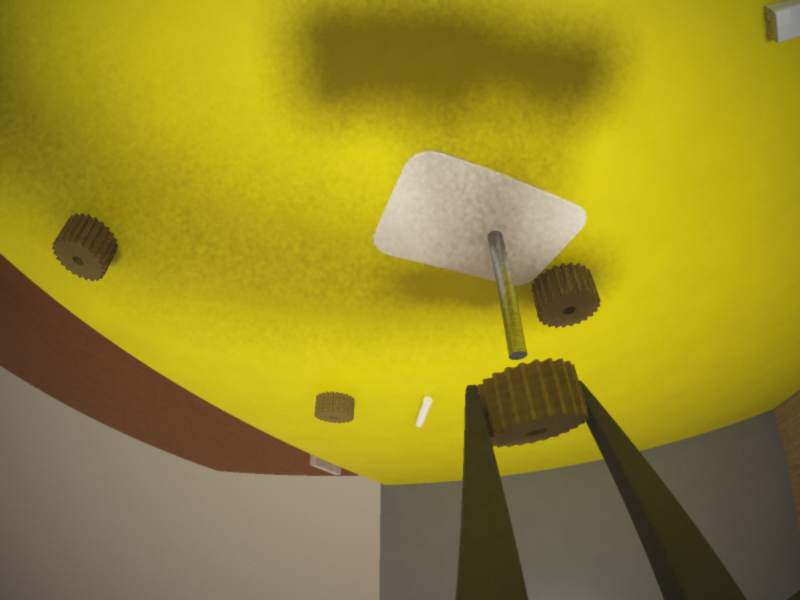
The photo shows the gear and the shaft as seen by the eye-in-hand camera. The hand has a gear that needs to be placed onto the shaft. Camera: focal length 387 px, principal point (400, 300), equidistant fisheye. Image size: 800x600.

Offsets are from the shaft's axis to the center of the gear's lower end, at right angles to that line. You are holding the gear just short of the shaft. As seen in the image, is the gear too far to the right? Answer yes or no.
Yes
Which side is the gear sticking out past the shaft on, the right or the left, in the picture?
right
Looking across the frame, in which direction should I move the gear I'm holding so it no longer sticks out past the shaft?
To the left.
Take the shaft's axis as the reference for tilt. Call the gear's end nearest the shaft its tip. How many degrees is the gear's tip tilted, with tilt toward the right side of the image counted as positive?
-4°
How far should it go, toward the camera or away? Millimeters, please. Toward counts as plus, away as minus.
-3.7 mm
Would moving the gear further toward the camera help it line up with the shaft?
No
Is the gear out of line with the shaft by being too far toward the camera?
Yes
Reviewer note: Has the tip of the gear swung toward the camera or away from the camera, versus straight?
The tip has swung 2° toward the camera.
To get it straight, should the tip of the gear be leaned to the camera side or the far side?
Lean it 2° to the far side.
